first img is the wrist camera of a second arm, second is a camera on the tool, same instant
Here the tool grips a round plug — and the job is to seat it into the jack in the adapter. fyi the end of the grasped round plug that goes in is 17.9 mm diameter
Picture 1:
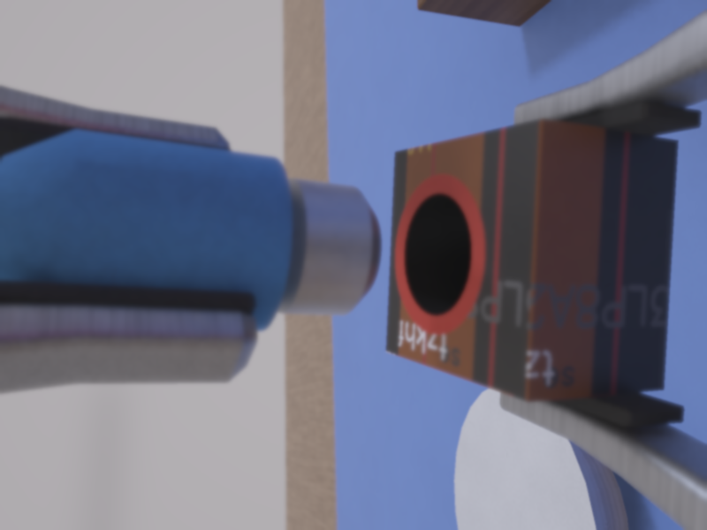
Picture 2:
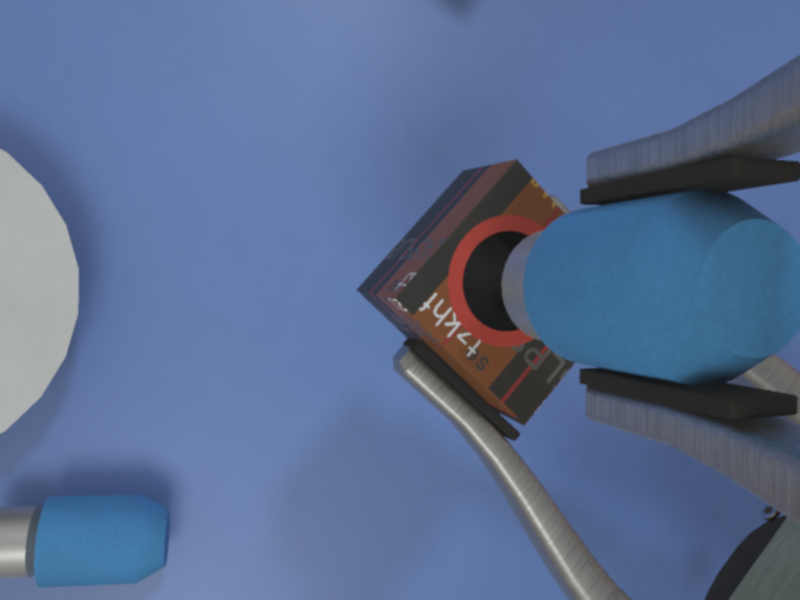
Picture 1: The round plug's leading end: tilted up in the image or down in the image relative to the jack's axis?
Down
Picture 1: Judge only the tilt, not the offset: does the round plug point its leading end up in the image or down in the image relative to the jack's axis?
Down
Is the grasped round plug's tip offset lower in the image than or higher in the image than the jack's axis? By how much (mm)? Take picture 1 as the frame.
0.0 mm
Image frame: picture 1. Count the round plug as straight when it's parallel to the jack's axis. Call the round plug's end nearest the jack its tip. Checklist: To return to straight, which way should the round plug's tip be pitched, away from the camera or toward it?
The tip should be pitched 2° away from the camera.
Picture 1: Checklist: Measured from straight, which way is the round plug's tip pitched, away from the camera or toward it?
The tip is pitched 2° toward the camera.
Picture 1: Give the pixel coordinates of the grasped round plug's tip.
x=361, y=251
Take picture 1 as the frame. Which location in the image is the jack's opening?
x=435, y=254
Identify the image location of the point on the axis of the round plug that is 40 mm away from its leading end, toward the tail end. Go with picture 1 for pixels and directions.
x=43, y=226
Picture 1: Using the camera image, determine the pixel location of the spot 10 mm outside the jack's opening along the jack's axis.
x=375, y=252
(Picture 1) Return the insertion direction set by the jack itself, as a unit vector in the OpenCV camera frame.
[0.90, 0.03, 0.44]
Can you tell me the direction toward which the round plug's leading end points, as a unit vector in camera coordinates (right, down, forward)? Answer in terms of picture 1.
[0.91, 0.07, 0.40]
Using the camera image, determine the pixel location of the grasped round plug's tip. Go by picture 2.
x=543, y=285
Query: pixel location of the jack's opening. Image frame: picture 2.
x=508, y=281
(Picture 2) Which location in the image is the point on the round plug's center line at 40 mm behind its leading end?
x=726, y=288
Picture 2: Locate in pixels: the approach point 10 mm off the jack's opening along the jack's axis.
x=536, y=284
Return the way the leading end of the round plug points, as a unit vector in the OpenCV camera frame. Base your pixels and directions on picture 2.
[-0.33, -0.02, 0.95]
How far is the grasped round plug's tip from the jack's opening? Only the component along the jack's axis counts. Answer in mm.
12.1 mm
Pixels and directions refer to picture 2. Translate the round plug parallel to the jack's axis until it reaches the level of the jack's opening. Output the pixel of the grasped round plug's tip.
x=508, y=281
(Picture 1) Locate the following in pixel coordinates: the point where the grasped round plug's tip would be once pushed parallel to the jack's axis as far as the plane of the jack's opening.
x=435, y=254
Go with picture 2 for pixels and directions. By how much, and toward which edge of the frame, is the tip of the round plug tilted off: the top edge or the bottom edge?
3° toward the bottom edge
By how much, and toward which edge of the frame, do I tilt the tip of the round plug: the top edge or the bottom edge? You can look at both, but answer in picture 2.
3° toward the top edge
